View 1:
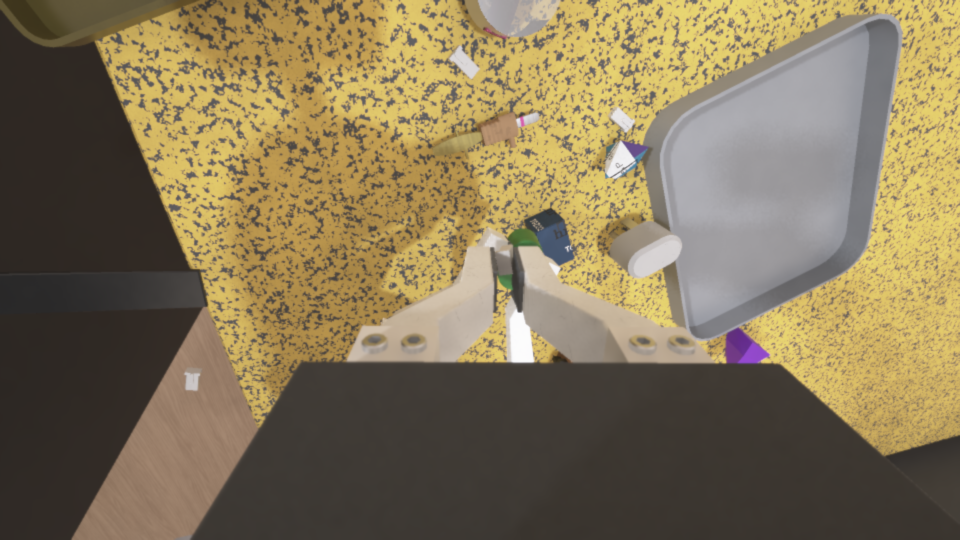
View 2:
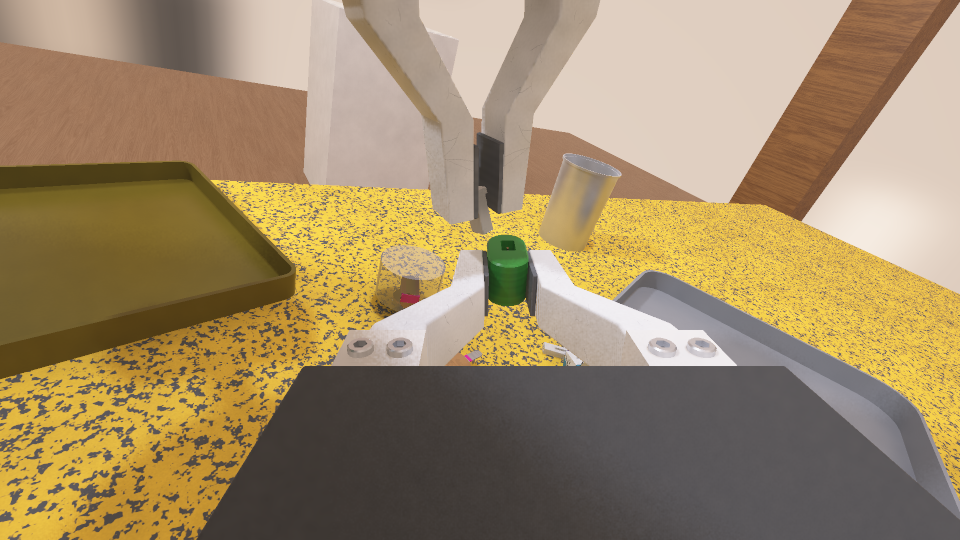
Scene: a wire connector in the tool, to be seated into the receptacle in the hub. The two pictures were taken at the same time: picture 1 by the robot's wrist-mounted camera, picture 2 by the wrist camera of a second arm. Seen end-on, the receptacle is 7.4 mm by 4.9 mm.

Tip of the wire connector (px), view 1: (508, 253)
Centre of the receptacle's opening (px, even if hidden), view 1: (524, 262)
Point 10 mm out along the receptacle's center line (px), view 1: (527, 272)
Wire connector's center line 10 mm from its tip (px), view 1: (505, 259)
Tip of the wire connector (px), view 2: (482, 230)
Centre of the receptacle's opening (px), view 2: (508, 245)
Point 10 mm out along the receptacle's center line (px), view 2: (509, 219)
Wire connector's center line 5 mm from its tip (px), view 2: (479, 217)
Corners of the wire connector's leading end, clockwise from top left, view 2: (471, 231), (481, 226), (494, 229), (484, 235)
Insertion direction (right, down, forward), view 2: [0.00, 0.85, 0.53]
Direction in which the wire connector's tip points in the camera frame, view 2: [0.24, 0.85, 0.47]
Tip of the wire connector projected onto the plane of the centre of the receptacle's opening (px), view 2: (482, 243)
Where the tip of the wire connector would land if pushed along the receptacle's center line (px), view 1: (507, 249)

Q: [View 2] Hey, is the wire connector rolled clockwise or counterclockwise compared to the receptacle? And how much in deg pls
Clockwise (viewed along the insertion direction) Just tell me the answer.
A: 39° counterclockwise

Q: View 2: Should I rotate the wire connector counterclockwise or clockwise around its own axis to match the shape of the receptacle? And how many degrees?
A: 39° clockwise

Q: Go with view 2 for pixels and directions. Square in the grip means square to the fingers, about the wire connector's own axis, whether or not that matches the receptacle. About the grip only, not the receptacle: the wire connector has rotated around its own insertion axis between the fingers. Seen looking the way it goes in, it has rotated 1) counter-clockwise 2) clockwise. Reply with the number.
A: 1

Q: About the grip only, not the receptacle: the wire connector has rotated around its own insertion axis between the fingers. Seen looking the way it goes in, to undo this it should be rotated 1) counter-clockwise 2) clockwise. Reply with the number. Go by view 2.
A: 2

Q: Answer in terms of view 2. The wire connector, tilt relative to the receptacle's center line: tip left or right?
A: Right

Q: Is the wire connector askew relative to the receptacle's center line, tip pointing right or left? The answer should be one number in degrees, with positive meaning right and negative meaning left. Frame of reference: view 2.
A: 14

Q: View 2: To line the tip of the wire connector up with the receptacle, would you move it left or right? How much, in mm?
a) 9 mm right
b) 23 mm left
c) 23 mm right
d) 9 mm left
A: a

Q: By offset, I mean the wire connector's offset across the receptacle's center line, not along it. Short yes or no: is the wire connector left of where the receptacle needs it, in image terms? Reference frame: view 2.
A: Yes

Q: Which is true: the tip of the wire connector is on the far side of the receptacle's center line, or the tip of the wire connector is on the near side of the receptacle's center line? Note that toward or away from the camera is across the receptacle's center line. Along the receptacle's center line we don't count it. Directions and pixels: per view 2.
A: Far side

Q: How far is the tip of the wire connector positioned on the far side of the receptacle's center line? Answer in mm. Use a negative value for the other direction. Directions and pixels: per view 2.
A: 1
